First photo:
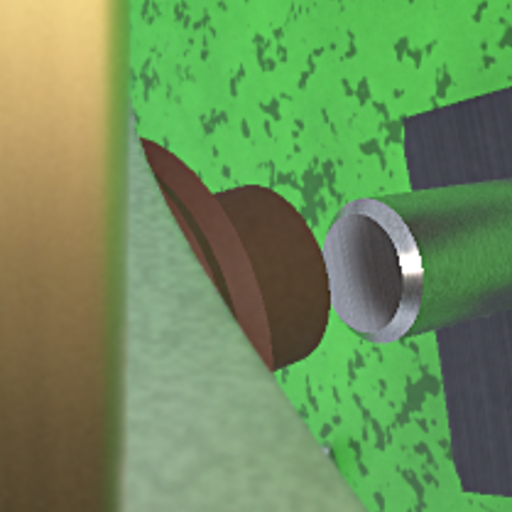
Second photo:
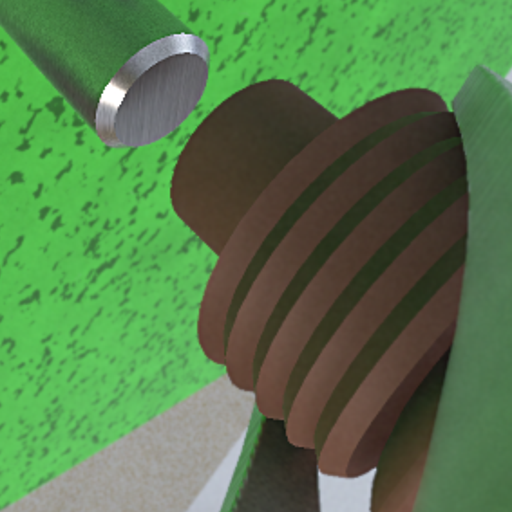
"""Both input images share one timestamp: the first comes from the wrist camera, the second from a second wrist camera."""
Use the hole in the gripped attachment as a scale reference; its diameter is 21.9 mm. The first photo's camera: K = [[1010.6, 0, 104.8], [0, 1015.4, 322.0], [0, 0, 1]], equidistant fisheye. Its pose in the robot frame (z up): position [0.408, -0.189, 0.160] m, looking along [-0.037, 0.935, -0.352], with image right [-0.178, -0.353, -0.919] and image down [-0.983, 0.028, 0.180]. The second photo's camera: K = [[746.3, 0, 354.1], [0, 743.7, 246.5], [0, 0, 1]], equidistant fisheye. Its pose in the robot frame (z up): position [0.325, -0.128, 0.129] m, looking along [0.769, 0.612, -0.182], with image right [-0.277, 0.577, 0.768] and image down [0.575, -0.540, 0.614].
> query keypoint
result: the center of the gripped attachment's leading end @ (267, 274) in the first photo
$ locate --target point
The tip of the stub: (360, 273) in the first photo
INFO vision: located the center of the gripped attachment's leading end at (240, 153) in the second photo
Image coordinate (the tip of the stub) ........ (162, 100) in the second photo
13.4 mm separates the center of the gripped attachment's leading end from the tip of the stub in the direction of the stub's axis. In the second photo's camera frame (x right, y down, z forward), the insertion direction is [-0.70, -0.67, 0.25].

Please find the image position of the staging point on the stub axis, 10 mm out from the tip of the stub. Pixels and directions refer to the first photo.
(308, 284)
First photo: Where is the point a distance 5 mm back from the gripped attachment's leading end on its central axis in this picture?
(240, 283)
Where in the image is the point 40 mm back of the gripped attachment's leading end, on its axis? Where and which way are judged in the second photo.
(442, 329)
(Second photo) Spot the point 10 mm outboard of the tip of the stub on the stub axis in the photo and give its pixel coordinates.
(203, 141)
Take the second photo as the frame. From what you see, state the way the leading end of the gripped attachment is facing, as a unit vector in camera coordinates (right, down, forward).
[-0.71, -0.61, 0.35]
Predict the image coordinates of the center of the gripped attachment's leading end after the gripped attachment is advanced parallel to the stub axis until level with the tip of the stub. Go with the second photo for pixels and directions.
(185, 100)
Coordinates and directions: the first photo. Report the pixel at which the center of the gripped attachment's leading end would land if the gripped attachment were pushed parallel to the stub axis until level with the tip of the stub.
(337, 261)
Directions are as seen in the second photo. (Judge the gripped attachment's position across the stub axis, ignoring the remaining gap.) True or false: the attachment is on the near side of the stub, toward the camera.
False
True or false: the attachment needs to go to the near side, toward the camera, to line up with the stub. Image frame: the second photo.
True
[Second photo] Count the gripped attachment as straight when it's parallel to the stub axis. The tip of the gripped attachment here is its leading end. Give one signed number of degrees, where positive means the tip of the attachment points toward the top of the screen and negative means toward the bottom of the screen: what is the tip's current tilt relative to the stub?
-3
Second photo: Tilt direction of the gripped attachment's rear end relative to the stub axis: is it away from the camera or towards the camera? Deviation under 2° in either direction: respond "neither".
towards
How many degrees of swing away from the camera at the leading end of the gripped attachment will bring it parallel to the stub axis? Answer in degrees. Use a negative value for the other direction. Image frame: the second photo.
-6
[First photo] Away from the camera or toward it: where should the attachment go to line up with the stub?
Toward it
